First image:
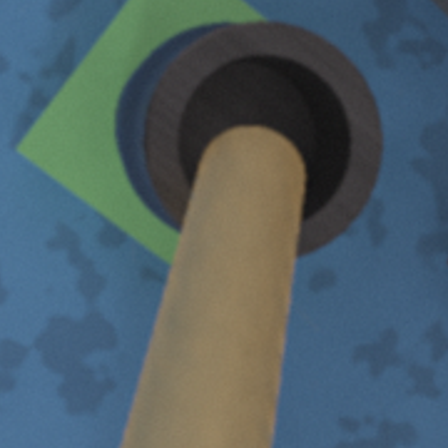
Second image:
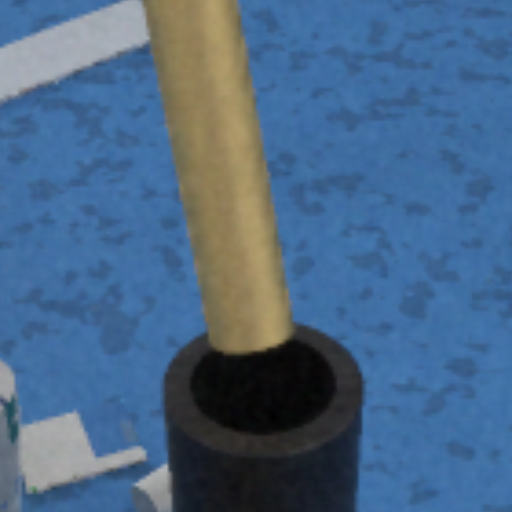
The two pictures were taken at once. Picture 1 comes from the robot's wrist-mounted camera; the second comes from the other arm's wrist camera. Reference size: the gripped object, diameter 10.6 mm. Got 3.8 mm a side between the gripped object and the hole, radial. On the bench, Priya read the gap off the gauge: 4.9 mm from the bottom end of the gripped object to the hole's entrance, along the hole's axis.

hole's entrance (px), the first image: [265, 143]
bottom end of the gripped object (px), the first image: [252, 175]
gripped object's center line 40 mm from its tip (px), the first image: [214, 364]
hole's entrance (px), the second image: [263, 382]
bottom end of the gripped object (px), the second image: [252, 335]
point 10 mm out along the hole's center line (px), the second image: [262, 322]
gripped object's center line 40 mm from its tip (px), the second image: [194, 22]
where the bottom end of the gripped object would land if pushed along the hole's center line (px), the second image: [252, 364]
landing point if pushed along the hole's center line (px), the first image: [248, 173]

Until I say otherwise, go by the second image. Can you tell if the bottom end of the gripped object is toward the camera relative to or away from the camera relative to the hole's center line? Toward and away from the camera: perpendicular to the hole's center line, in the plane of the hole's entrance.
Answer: away

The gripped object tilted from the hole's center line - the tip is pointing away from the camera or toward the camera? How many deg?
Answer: toward, 20 degrees

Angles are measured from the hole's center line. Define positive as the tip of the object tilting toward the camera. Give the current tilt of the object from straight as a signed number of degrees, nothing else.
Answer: 20

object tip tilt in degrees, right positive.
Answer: 9

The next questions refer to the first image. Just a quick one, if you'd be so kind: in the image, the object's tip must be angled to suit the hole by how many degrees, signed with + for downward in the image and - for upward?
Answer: +19°

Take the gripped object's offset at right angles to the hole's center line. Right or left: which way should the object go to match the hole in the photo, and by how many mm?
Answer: Right, 2 mm

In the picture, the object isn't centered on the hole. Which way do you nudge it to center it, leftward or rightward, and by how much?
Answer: Rightward, 2 mm
